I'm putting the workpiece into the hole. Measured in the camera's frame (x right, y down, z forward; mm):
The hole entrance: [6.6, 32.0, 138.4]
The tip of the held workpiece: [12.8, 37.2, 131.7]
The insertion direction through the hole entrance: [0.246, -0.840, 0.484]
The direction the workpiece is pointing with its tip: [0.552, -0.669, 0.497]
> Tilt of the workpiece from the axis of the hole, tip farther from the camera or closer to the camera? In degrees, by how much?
farther, 6°

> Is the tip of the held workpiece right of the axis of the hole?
yes

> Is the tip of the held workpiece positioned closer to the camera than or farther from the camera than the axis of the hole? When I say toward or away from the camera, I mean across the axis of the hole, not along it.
closer

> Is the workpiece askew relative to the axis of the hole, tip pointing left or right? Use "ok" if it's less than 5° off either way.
right
